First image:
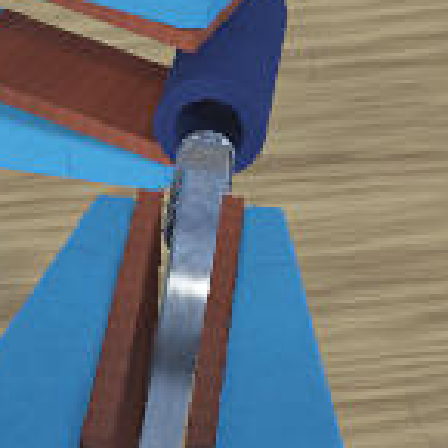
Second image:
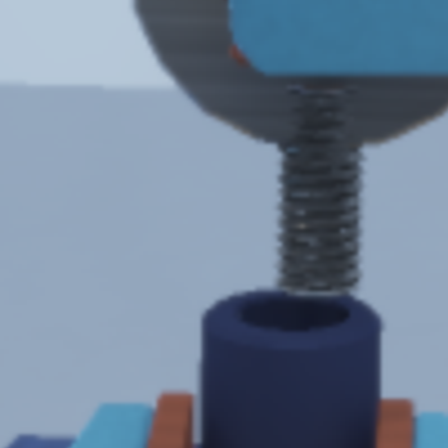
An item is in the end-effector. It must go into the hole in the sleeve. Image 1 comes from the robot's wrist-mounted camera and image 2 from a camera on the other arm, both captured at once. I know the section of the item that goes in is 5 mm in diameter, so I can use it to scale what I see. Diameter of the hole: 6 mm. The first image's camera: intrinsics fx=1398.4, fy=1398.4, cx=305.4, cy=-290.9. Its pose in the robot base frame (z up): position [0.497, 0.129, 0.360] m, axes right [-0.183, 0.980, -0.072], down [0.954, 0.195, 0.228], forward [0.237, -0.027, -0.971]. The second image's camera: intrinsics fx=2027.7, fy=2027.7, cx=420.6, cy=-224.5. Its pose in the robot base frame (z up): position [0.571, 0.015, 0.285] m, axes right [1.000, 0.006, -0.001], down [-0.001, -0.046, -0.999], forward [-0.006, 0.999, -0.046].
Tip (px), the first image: (206, 153)
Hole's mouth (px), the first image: (209, 130)
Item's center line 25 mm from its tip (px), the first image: (173, 358)
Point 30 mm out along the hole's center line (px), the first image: (144, 377)
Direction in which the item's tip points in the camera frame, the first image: [0.02, -0.26, 0.96]
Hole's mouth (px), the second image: (292, 312)
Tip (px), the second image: (318, 287)
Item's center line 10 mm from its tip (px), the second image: (322, 105)
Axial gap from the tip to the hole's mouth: 1 mm
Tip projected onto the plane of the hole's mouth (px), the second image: (317, 312)
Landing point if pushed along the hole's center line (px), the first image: (208, 144)
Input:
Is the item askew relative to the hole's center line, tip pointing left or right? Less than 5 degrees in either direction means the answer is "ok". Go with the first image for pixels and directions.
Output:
ok
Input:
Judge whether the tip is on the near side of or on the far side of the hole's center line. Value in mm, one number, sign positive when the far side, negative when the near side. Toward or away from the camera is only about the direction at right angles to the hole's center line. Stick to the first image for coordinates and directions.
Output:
1
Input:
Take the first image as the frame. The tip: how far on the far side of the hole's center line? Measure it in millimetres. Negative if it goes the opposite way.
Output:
1
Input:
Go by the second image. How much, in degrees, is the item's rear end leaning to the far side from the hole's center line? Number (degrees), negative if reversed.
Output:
3
